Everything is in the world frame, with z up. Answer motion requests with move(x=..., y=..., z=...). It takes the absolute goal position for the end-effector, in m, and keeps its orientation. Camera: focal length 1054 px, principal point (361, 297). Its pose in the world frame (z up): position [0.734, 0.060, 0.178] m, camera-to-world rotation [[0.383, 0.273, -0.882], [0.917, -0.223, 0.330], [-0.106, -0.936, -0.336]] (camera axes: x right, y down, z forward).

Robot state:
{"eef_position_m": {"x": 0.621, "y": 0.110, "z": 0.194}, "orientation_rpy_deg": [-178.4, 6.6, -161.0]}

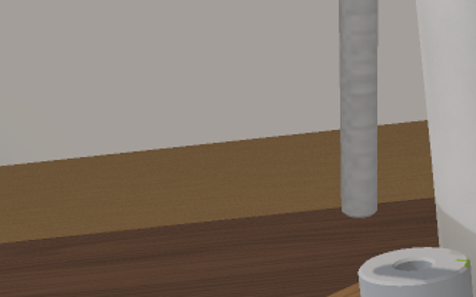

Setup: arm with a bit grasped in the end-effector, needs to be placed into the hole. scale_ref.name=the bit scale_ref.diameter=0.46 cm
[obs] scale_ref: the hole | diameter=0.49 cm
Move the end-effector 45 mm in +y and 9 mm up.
move(x=0.621, y=0.155, z=0.203)
